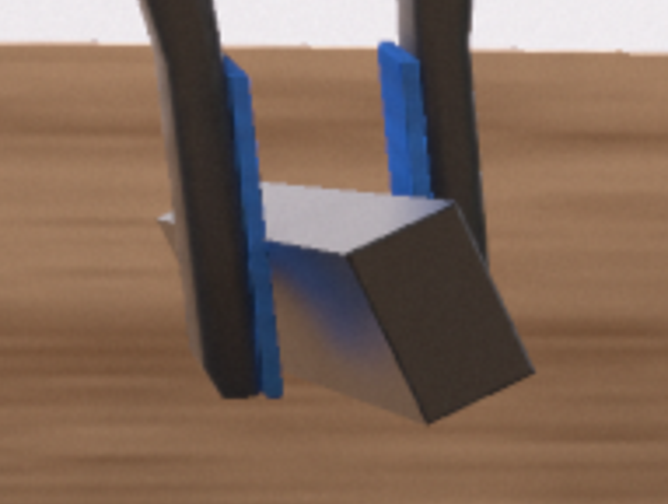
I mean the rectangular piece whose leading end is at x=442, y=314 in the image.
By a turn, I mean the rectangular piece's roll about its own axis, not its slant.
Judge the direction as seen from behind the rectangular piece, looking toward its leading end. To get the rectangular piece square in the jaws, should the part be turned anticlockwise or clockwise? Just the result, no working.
anticlockwise
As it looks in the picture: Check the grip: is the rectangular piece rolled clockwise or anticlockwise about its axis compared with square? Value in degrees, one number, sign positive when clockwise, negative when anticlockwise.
-19
